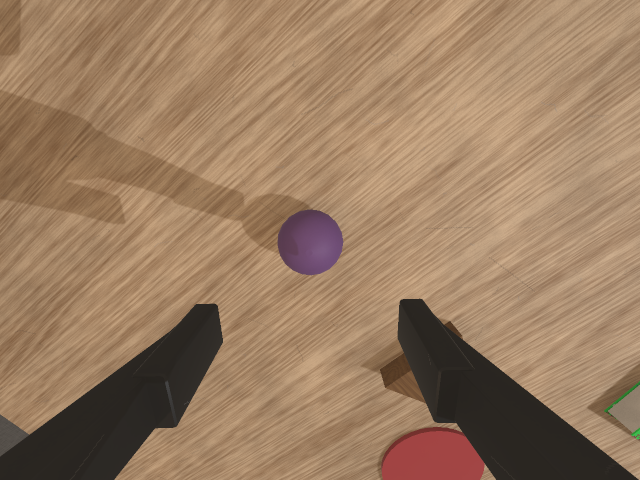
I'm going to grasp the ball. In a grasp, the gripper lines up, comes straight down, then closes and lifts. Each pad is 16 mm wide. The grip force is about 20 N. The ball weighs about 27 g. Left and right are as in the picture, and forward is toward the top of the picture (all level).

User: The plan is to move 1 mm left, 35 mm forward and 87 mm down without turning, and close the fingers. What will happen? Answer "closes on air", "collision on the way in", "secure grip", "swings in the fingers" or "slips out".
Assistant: slips out

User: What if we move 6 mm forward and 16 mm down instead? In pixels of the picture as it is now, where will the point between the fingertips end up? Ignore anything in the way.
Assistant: [310, 289]

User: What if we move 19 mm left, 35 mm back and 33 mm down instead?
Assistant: [279, 341]
